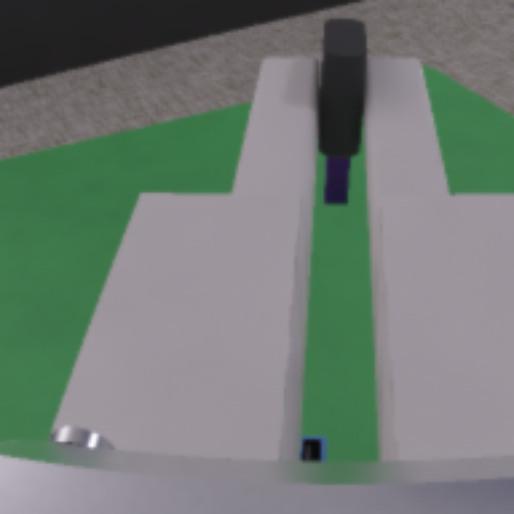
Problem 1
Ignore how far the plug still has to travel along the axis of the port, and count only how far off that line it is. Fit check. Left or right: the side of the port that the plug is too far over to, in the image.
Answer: Right
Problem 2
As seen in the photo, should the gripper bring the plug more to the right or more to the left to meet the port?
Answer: It should bring it more to the left.
